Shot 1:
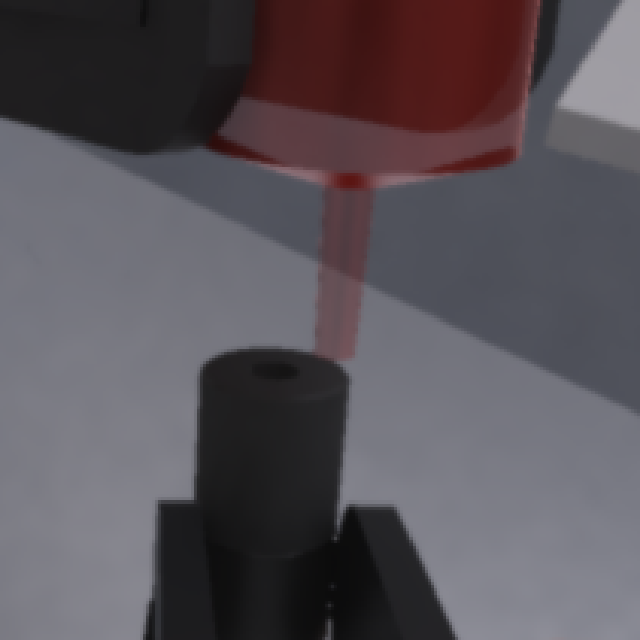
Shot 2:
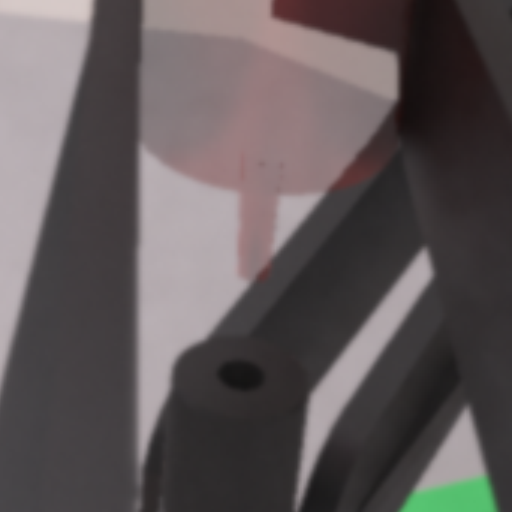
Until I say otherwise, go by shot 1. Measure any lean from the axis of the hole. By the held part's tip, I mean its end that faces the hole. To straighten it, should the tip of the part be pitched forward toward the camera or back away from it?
The tip should be pitched back away from the camera.
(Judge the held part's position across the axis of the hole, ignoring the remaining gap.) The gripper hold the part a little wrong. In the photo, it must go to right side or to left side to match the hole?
Left side
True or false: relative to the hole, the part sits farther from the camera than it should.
False
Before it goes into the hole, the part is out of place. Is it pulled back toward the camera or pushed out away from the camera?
Pulled back
